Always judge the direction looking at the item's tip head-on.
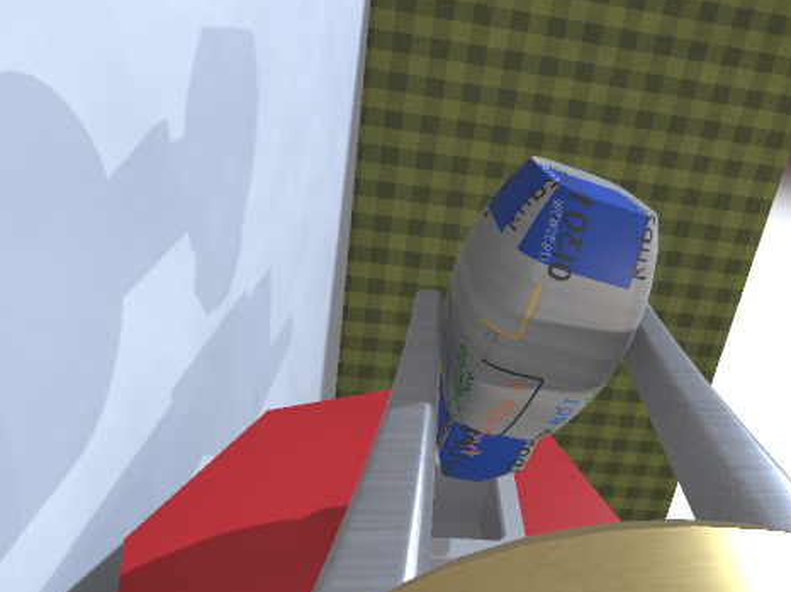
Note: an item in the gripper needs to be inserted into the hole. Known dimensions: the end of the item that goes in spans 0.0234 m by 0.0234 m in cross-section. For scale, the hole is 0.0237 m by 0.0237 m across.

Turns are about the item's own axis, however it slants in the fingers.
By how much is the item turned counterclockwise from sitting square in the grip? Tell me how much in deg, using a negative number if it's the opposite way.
-7
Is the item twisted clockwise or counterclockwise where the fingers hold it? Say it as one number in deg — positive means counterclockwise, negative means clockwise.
-7
